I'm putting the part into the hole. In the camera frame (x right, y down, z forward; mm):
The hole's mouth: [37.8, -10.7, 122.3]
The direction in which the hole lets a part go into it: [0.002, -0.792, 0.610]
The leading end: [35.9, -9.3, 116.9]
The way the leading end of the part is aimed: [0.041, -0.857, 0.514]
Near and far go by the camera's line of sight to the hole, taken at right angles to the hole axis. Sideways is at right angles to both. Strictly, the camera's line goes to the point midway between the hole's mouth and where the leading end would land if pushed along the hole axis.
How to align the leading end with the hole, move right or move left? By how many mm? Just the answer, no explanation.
0 mm
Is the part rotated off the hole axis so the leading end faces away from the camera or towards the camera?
towards
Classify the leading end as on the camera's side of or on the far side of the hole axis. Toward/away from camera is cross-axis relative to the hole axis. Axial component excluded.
camera's side
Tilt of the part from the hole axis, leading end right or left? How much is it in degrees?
right, 5°
